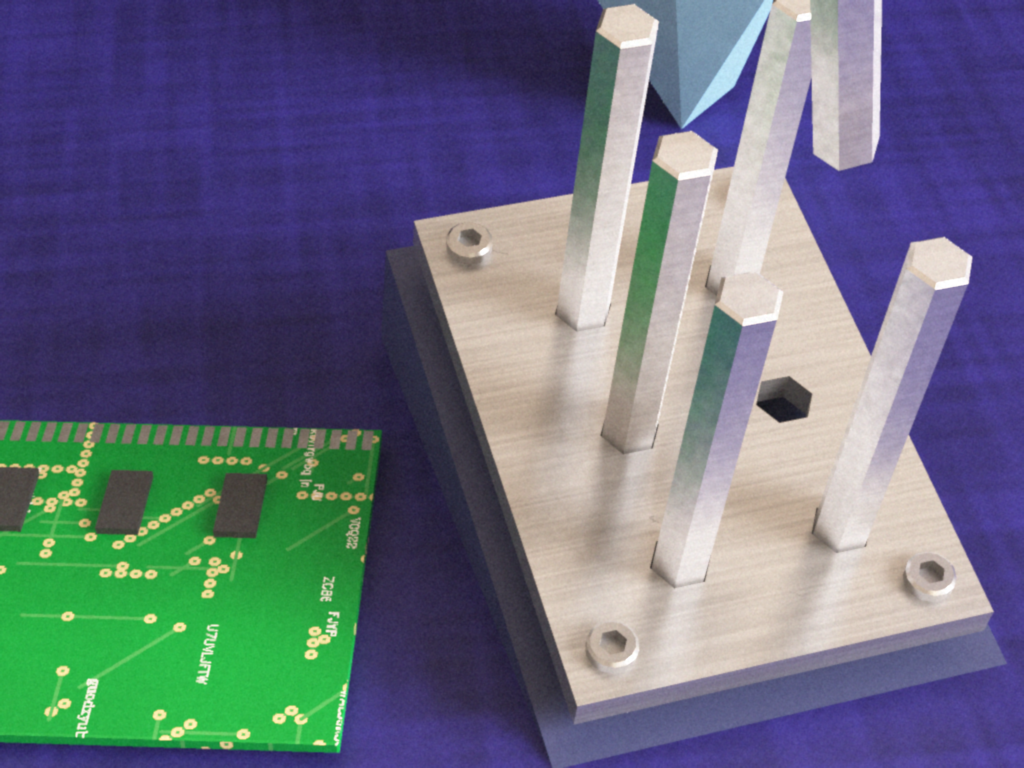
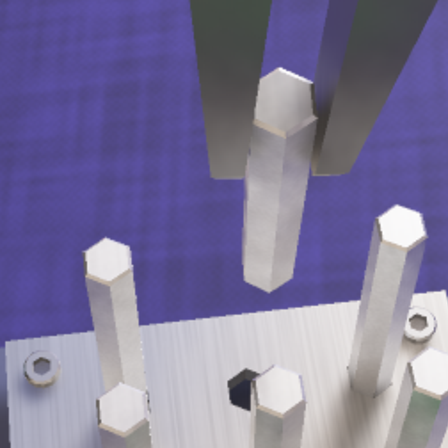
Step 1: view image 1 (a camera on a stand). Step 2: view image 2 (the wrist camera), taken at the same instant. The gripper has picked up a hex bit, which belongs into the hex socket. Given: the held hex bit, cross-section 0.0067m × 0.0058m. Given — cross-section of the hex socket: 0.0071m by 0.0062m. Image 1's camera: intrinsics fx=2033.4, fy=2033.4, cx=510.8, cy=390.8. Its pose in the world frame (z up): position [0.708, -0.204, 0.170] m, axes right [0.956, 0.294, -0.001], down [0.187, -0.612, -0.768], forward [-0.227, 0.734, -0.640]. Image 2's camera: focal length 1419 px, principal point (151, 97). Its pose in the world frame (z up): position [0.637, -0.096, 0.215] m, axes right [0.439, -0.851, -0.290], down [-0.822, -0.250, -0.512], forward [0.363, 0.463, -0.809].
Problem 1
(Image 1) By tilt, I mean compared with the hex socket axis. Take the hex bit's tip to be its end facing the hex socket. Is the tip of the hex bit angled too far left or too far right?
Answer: Too far right
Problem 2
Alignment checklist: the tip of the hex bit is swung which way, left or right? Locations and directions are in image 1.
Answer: right
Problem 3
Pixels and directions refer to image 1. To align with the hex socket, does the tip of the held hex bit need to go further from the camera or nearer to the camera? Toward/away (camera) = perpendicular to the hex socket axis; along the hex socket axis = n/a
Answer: further
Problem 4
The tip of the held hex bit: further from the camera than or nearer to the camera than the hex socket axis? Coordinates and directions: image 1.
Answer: nearer
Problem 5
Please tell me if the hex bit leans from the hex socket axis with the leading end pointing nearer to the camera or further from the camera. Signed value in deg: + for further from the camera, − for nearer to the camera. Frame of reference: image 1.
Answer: 5
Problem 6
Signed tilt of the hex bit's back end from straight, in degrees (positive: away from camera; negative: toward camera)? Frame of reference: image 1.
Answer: -5°
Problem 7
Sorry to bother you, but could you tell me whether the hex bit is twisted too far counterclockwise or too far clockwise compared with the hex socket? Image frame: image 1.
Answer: Clockwise
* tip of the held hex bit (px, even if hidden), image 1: (846, 147)
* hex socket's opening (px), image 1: (784, 399)
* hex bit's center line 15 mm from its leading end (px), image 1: (846, 40)
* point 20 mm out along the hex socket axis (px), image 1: (816, 291)
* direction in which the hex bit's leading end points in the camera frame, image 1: [0.14, 0.57, 0.81]
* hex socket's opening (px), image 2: (249, 390)
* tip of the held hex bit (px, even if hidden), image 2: (267, 266)
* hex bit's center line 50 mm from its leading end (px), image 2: (280, 119)
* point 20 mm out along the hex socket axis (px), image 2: (251, 334)
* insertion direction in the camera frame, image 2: [0.04, 0.56, 0.83]
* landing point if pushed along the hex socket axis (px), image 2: (259, 404)
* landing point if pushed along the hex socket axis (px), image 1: (768, 411)
